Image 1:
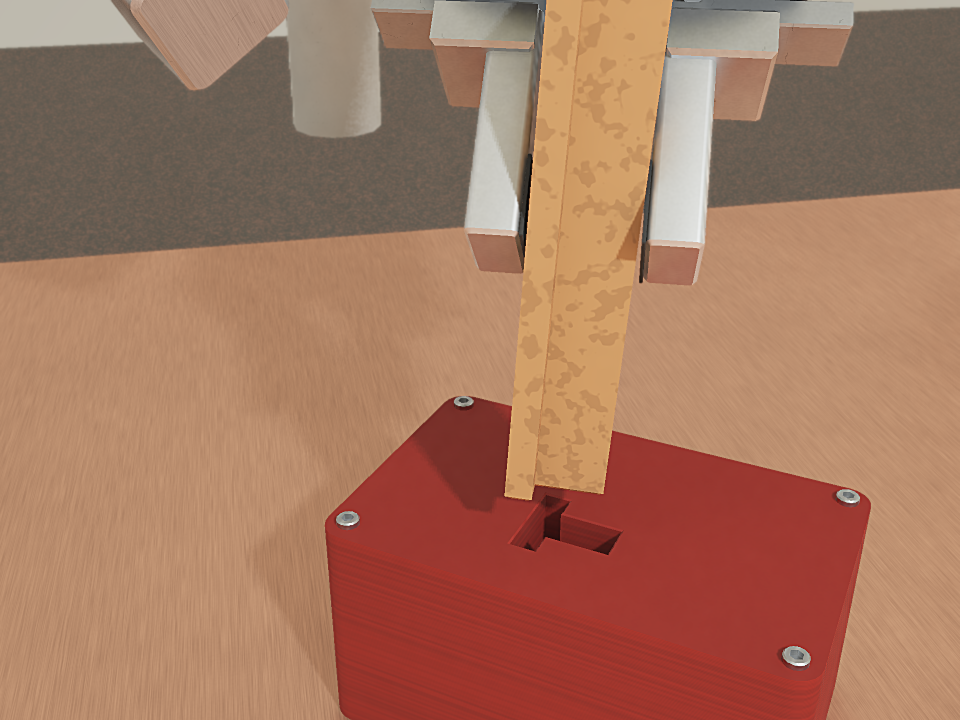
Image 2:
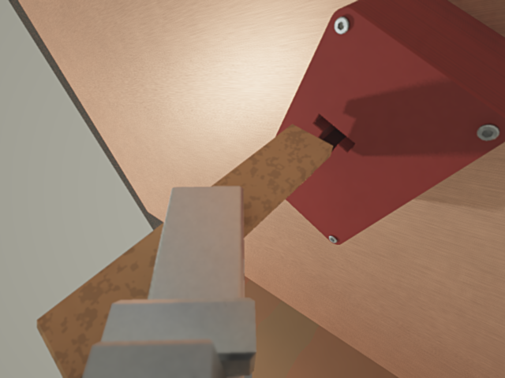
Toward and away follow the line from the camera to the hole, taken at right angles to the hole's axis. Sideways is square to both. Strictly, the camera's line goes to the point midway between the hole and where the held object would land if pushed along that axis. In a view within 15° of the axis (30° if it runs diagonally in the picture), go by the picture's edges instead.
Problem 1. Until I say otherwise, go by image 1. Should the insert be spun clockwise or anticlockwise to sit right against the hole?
clockwise
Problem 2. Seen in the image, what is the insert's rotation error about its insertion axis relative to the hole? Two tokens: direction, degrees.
anticlockwise 17
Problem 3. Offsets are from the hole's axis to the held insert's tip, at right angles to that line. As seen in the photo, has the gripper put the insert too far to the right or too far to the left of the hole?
It has put it too far to the left.
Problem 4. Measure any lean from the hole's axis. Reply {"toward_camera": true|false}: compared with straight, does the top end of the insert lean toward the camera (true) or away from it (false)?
{"toward_camera": true}
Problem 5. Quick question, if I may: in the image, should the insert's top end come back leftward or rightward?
It should come back 3° leftward.
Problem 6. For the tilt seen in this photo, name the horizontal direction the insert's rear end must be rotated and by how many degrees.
Left, 3°
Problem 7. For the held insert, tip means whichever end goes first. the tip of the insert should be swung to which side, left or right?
right
